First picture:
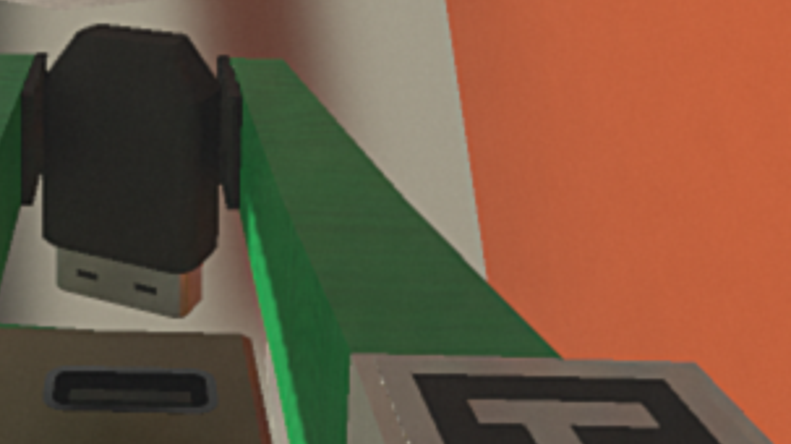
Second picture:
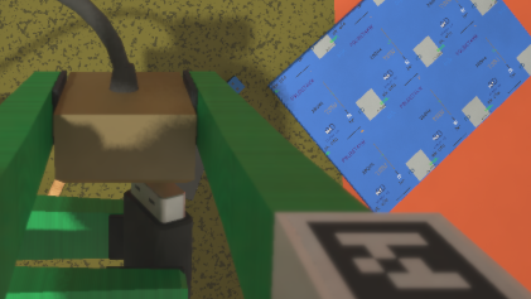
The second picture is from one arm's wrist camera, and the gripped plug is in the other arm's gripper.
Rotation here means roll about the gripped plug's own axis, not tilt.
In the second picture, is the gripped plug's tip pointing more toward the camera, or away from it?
Toward
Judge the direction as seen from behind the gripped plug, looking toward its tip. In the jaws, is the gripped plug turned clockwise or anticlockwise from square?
Clockwise
